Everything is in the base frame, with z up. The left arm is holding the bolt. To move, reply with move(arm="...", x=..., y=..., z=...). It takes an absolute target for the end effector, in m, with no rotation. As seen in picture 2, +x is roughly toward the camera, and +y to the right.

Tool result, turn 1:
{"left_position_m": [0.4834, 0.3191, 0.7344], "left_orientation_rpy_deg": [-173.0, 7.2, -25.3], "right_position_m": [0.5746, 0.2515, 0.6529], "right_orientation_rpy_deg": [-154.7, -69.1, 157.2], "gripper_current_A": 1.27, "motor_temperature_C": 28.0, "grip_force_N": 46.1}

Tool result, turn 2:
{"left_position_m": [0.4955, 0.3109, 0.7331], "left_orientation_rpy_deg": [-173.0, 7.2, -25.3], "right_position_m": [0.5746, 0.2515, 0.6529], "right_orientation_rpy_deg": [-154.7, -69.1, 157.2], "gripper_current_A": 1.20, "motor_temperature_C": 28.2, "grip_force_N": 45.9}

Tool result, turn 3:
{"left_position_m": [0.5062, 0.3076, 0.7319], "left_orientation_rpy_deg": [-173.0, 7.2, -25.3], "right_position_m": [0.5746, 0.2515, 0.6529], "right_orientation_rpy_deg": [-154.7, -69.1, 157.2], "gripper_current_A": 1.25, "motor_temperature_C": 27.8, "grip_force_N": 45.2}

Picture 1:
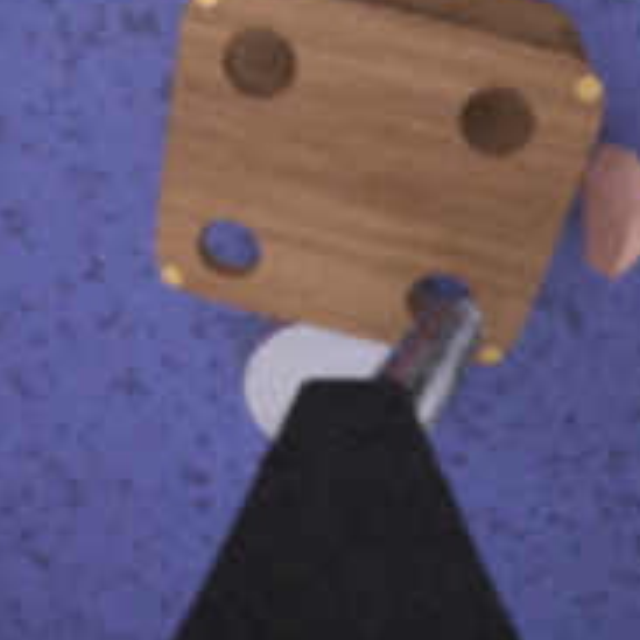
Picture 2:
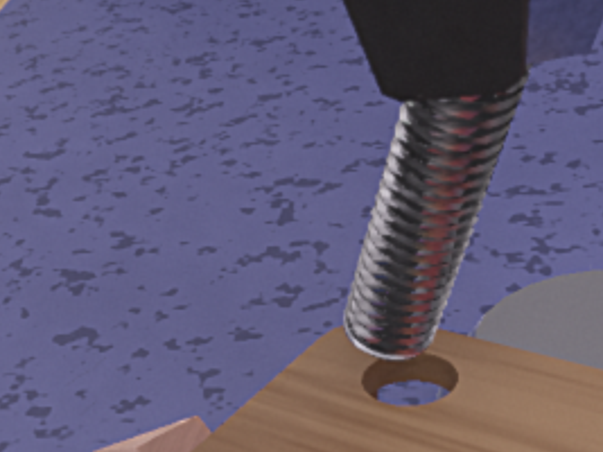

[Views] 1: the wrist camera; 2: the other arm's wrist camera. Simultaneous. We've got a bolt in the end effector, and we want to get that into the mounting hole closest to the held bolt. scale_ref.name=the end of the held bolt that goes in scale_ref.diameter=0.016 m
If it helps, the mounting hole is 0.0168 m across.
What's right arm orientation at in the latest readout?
[-154.7, -69.1, 157.2]
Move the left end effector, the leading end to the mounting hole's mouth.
move(arm="left", x=0.5075, y=0.3112, z=0.7224)
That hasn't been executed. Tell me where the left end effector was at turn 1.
[0.4834, 0.3191, 0.7344]
